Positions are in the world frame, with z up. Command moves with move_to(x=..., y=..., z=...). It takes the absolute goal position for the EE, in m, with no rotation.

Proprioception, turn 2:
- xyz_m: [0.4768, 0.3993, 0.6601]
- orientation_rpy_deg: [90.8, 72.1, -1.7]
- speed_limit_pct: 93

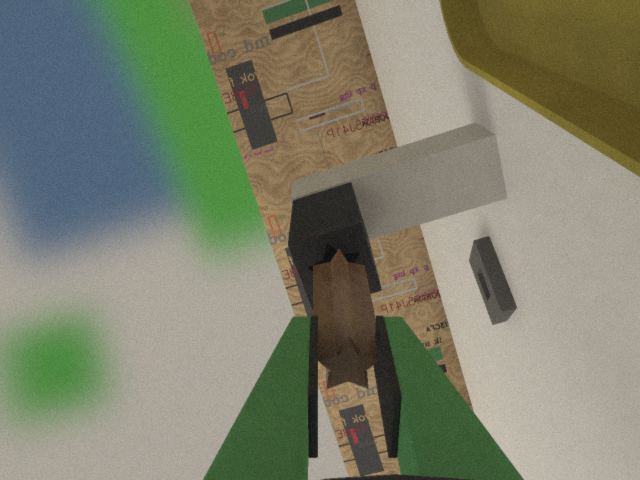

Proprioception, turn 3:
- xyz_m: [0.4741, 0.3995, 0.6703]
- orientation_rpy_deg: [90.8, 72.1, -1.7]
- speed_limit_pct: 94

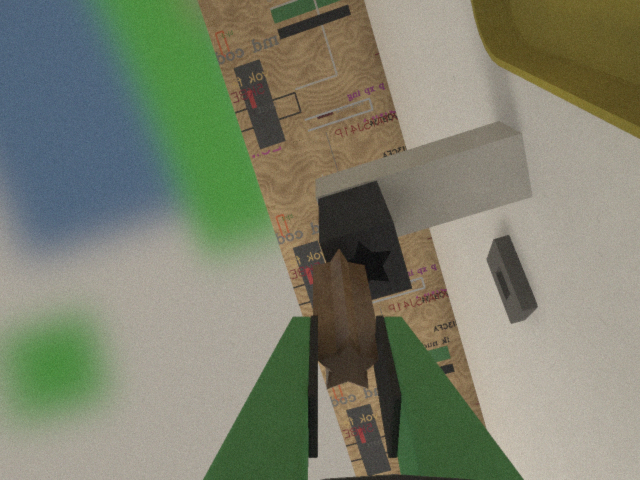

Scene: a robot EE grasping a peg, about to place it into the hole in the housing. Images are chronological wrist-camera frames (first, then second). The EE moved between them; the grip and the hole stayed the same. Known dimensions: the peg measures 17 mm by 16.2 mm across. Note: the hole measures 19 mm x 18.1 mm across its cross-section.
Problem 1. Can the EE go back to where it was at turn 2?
move_to(x=0.4768, y=0.3993, z=0.6601)
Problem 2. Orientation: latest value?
[90.8, 72.1, -1.7]
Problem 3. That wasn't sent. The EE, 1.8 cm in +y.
move_to(x=0.4741, y=0.4175, z=0.6703)
